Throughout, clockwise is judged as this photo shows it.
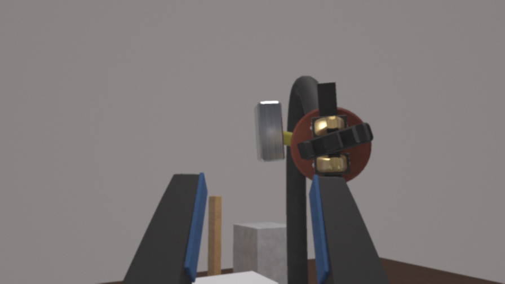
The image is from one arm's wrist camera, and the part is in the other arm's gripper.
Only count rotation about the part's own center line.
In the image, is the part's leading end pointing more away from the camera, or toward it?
Toward
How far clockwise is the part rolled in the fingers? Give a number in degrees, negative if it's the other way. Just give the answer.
-14
